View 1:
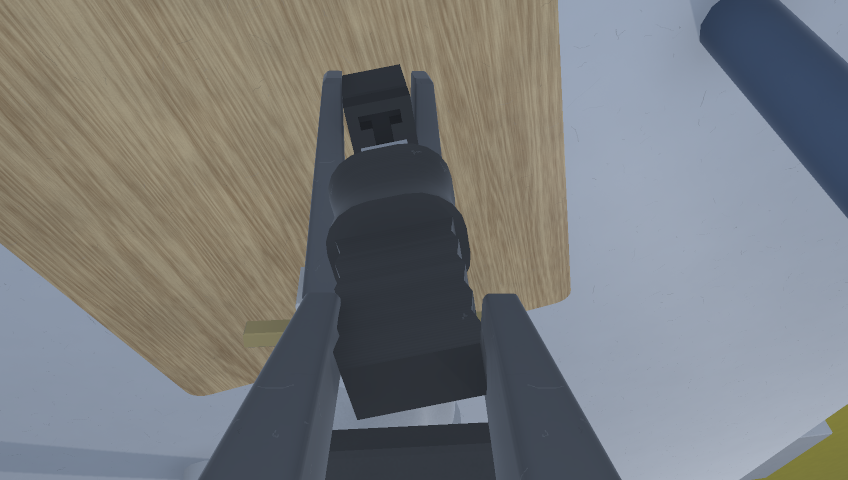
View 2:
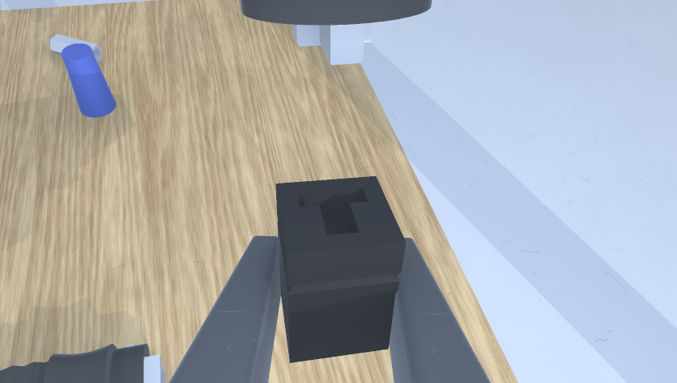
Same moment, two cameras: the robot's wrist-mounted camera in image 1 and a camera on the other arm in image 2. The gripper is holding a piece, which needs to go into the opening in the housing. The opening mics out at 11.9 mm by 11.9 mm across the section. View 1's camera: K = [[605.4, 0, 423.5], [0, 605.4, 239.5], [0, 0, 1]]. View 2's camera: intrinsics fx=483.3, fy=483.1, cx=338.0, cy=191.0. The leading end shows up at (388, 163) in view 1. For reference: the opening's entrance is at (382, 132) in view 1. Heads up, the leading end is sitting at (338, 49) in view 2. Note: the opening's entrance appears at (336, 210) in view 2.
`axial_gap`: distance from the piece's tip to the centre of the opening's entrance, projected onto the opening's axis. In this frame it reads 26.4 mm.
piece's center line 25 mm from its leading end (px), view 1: (395, 218)
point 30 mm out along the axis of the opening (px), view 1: (393, 182)
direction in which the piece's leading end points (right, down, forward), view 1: [-0.11, -0.57, 0.81]
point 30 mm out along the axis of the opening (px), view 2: (345, 32)
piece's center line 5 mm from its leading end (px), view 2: (338, 13)
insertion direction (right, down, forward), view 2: [-0.04, 0.81, 0.58]
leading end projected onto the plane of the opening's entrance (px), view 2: (331, 198)
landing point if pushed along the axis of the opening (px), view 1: (380, 120)
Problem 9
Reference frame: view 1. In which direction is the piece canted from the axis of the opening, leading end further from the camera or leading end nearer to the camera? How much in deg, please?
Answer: 1° nearer
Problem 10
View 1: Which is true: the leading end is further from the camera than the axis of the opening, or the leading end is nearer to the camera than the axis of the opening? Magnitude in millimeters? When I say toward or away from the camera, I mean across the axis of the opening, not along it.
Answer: 3.6 mm nearer
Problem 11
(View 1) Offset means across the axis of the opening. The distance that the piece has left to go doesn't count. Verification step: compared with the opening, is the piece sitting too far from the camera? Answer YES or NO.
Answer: NO
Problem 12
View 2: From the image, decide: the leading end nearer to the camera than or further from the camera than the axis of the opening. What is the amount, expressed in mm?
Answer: 3.4 mm further
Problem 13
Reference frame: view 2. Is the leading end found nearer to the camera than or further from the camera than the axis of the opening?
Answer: further
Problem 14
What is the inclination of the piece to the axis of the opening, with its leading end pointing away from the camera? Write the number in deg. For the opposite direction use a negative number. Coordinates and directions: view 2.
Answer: 1
